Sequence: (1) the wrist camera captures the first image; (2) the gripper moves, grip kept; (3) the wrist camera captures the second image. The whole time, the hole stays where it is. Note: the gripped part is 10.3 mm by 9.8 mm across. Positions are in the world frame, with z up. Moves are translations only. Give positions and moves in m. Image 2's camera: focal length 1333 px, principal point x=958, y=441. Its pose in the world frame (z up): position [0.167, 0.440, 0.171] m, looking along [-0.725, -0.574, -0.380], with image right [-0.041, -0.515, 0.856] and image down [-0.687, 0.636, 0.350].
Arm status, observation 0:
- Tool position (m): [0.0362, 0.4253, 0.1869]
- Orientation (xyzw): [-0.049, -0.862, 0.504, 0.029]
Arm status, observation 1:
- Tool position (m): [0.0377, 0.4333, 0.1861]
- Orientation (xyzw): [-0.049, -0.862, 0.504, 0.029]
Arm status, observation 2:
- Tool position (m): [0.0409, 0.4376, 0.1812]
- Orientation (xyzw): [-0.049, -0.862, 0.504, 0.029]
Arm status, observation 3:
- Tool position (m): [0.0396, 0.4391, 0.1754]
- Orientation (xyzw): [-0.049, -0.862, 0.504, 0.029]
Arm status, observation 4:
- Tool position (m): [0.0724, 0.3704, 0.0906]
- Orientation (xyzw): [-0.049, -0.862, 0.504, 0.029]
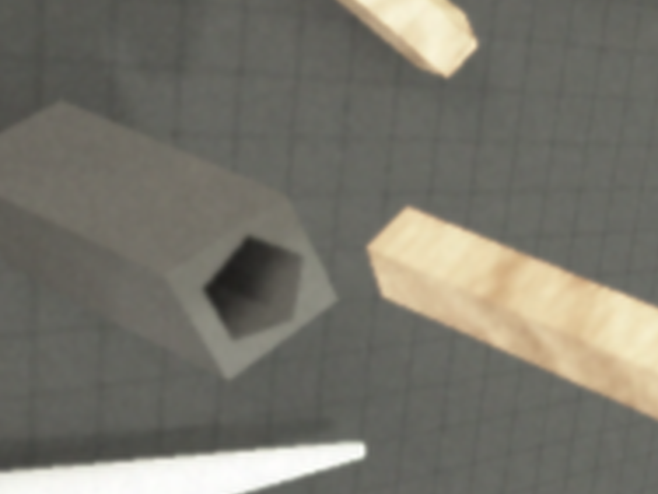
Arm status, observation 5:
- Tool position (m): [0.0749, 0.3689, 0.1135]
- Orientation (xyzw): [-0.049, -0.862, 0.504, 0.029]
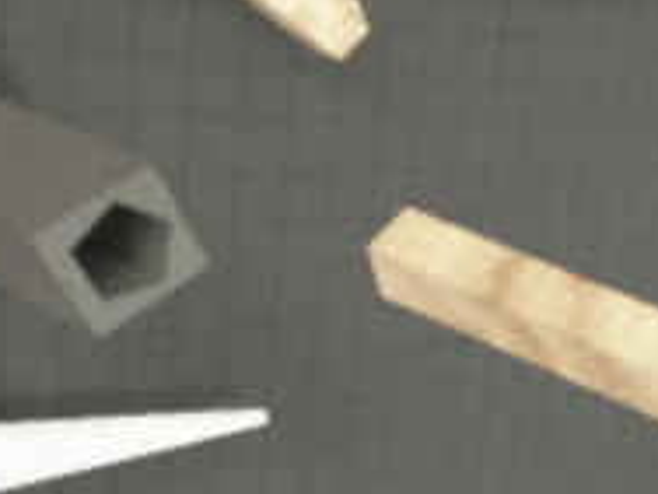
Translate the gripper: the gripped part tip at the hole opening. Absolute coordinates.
[0.0744, 0.3840, 0.0832]

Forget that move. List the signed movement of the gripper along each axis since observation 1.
[0.0372, -0.0644, -0.0726]
